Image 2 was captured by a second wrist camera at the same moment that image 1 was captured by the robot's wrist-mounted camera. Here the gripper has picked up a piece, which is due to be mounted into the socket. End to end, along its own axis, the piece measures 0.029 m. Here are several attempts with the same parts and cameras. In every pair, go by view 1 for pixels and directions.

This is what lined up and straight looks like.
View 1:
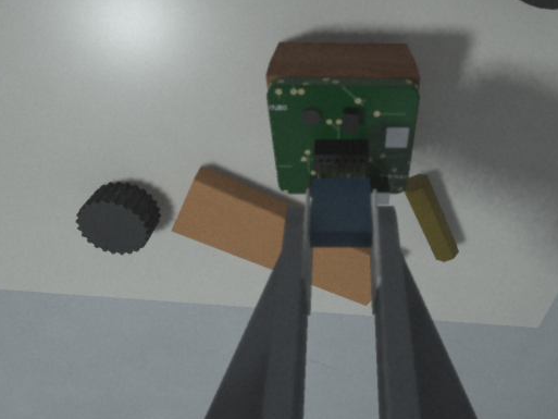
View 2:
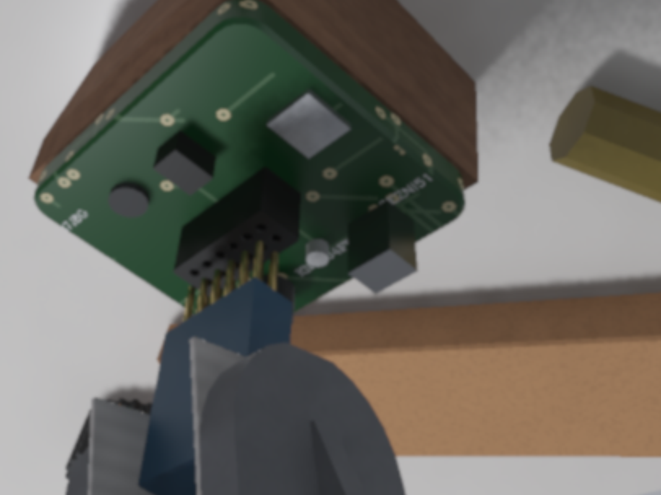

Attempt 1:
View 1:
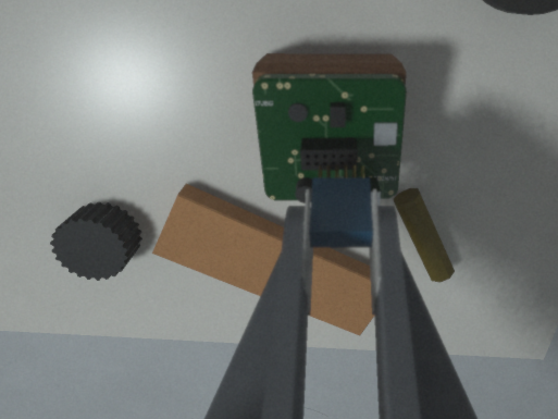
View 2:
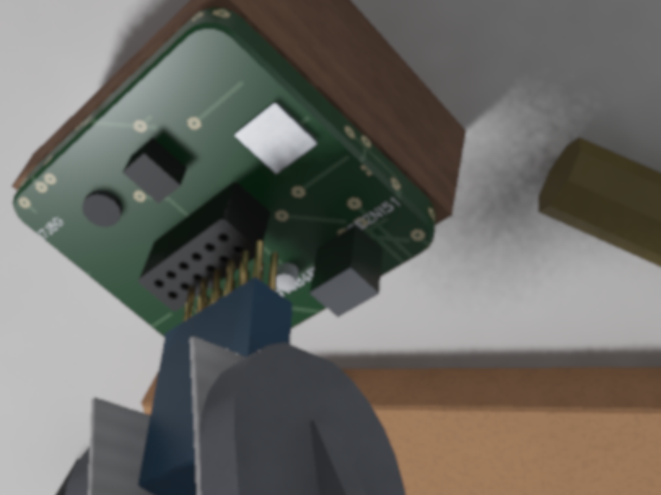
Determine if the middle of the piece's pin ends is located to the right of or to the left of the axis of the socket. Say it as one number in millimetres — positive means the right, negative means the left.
3.6
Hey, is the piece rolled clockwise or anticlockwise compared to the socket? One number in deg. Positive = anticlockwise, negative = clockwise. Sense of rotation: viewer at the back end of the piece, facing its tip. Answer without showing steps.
0.0
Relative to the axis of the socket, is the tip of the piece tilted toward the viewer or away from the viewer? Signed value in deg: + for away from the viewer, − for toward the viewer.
-8.6
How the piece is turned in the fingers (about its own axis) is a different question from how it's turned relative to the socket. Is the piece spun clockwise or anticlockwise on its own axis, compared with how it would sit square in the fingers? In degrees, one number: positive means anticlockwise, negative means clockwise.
0.0
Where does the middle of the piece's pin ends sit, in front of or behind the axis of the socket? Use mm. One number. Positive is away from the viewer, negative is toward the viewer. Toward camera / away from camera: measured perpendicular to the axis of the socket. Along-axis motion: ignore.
3.1
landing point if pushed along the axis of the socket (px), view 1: (341, 168)
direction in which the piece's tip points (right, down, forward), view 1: [-0.03, -0.68, 0.73]
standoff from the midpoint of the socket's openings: 0.6 mm

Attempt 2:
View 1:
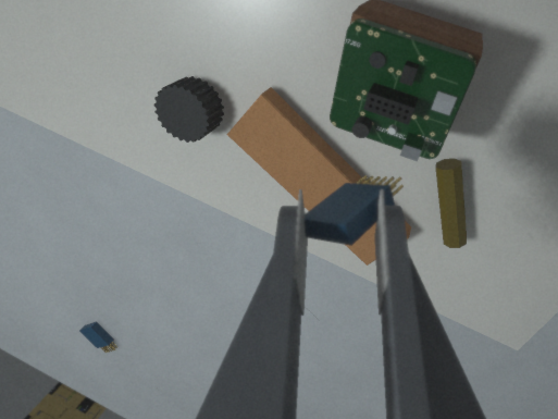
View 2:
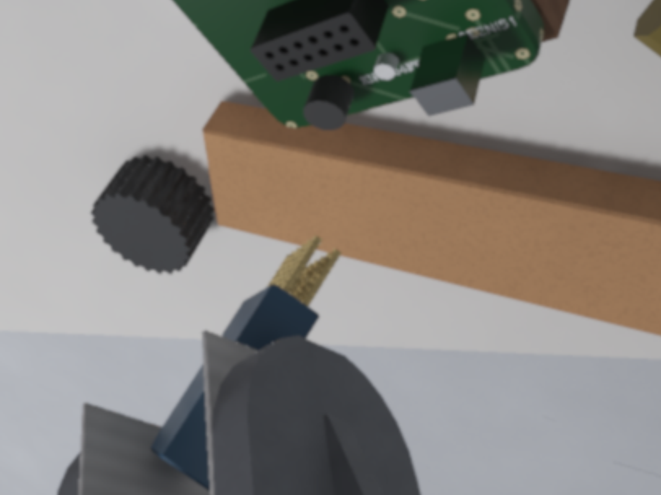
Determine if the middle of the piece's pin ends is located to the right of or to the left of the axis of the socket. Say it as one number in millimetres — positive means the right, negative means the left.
7.4
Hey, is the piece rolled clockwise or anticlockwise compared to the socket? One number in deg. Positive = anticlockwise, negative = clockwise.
33.0
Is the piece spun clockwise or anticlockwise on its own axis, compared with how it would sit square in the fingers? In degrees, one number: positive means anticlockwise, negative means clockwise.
20.2
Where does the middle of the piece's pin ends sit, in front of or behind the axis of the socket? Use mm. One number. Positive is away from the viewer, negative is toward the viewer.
5.0
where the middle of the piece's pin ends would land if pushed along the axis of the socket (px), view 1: (403, 128)
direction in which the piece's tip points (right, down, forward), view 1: [0.58, -0.48, 0.66]
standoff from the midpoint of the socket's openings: 32.0 mm

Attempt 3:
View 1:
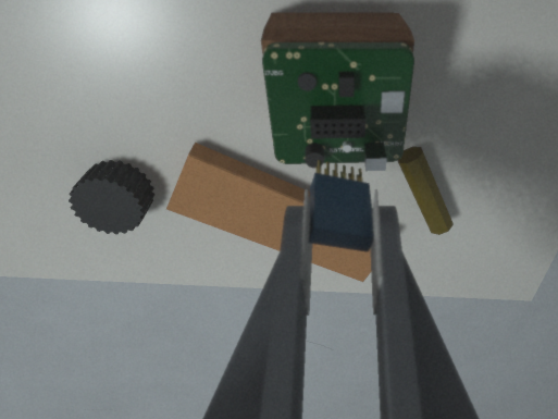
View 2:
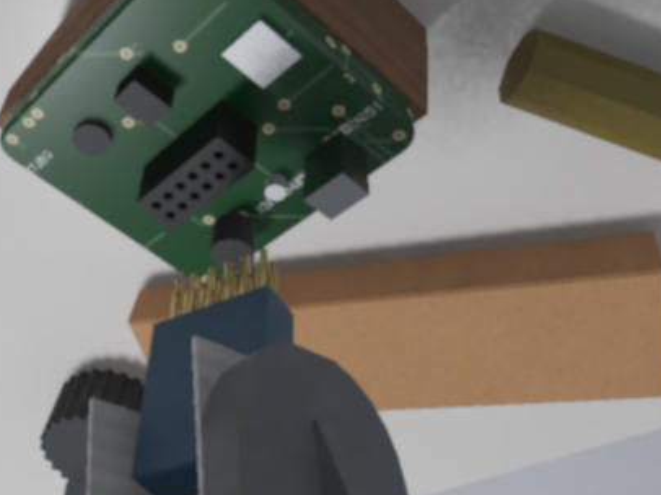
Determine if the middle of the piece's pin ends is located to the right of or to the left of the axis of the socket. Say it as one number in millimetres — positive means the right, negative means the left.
-0.4
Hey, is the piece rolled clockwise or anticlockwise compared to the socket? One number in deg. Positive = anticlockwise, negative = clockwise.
-15.9
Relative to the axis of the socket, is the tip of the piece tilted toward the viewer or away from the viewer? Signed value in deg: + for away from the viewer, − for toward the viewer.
-1.1
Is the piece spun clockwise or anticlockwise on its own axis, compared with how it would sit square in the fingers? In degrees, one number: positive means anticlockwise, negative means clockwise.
-16.0
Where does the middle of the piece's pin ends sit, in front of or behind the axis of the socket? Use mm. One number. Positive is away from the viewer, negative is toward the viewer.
6.9
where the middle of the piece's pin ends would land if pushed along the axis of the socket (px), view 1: (337, 147)
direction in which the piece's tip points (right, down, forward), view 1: [-0.06, -0.70, 0.71]
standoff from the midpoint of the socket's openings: 11.0 mm

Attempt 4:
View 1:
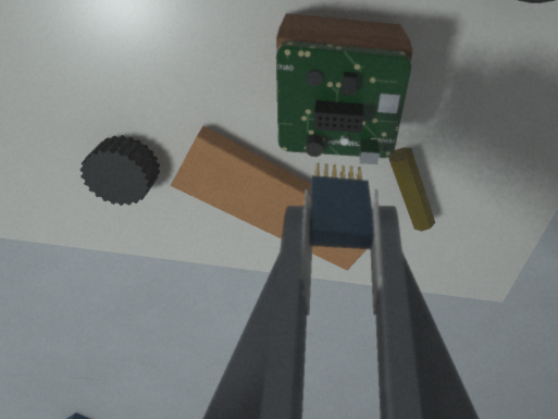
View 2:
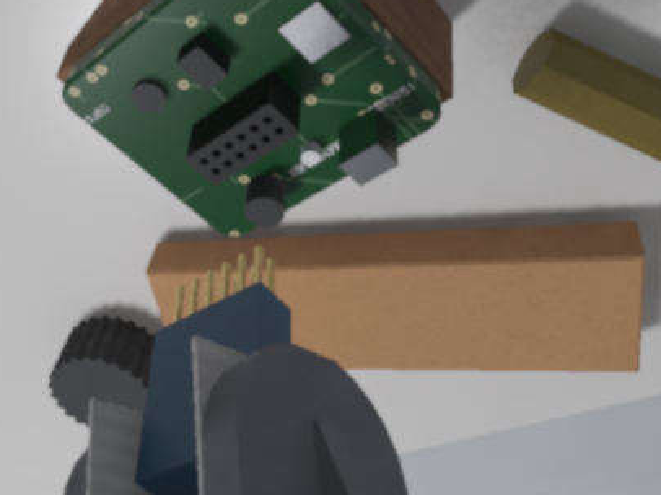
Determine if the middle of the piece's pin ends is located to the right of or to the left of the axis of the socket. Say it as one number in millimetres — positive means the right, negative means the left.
0.0
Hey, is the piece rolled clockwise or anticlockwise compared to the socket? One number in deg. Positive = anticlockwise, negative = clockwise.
-4.1
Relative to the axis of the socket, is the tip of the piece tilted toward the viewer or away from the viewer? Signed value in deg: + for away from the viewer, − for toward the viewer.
-0.9
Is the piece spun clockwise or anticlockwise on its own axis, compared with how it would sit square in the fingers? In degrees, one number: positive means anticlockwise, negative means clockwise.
-8.7
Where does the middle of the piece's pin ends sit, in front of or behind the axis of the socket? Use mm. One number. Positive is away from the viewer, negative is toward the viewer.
0.1
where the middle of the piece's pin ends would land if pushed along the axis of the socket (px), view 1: (338, 123)
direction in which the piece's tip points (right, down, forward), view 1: [-0.07, -0.69, 0.72]
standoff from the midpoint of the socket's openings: 25.4 mm

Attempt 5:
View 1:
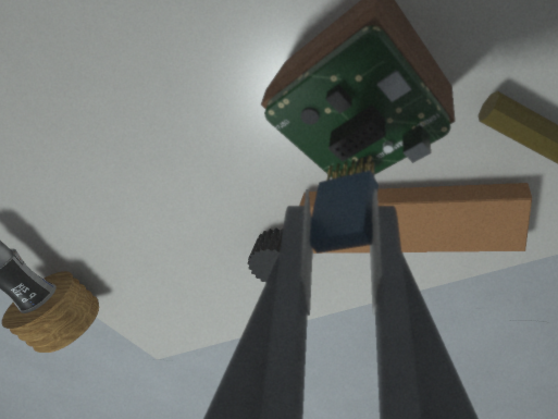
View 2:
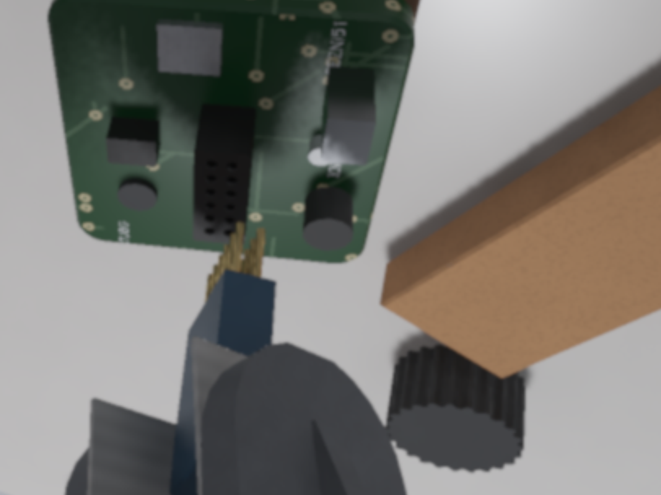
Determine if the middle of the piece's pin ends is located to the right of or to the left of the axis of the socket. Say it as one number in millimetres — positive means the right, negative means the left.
-1.0
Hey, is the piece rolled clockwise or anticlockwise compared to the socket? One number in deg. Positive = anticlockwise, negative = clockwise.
-15.2
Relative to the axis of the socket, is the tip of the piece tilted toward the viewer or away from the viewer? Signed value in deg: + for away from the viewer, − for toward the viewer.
-3.8
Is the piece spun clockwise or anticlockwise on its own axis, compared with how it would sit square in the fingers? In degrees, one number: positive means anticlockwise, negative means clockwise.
25.5
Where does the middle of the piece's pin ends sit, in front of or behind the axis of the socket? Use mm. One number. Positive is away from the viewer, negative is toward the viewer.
4.2
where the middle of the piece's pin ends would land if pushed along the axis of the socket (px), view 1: (352, 152)
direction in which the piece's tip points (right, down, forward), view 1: [0.11, -0.76, 0.64]
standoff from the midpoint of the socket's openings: 5.5 mm
